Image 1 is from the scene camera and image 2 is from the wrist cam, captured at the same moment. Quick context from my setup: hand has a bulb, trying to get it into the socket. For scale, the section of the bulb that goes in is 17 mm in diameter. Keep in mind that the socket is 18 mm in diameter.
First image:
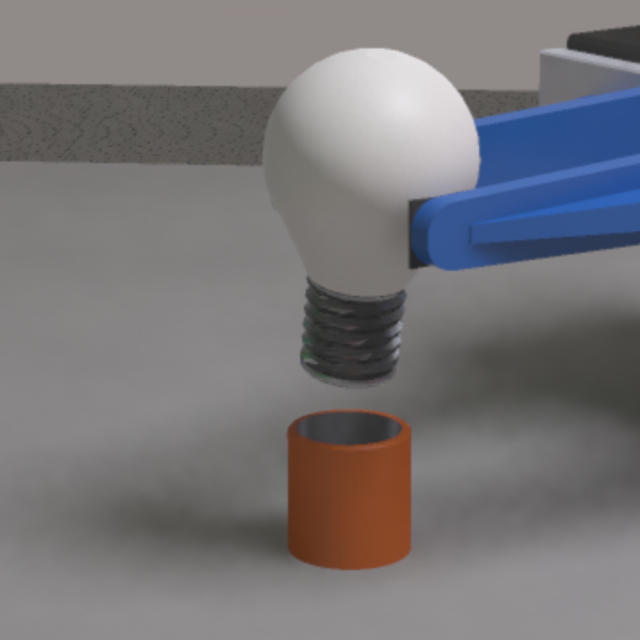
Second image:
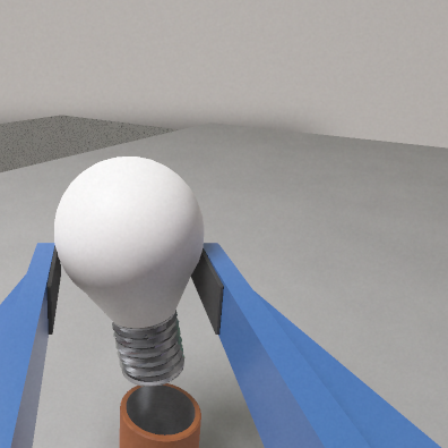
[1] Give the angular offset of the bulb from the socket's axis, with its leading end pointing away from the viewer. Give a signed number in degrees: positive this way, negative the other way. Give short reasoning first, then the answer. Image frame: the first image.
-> If it were straight, the bulb would be seen about 73° from end-on
It's seen about 64° from end-on
Its rear end leans 73 - 64 = 9° toward the viewer, so its leading end points away from the viewer
=> 9

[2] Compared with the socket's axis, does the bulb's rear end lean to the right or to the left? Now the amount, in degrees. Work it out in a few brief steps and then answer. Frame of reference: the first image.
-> Leading end at (348, 367)
50 mm back along its center line: (378, 87)
If it were straight, that would be at (347, 72)
The difference has a component of 30.5 px to the right
At about 6.17 px/mm, that's 30.5 / 6.17 = 4.9 mm
Its rear end leans asin(4.9 / 50) = 6° that way, so its leading end points to the left
=> Right, 6 degrees

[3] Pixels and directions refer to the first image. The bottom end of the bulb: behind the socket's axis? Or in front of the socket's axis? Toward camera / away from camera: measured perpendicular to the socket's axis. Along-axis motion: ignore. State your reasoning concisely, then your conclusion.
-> The first image: leading end at (348, 367), socket at (349, 427)
The second image: leading end at (152, 366), socket at (160, 408)
Let g be the gap along the axis, d the offset away from the first image's camera, and s the offset to the right in the first image
s ≈ -0.2 mm
In the first image it looks 10.1 mm out along the axis: 0.95 g + 0.32 d = 10.1
In the second image it looks -2.4 mm across the axis (right is positive): 0.9 d - 0.44 s = -2.4
Solving: g = 11.6 mm, d = -2.8 mm
=> In front
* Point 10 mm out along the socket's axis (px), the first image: (349, 371)
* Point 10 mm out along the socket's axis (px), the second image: (161, 375)
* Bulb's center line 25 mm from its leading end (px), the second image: (137, 279)
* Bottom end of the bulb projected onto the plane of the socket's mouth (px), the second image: (151, 403)
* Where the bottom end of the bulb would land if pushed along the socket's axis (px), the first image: (348, 433)
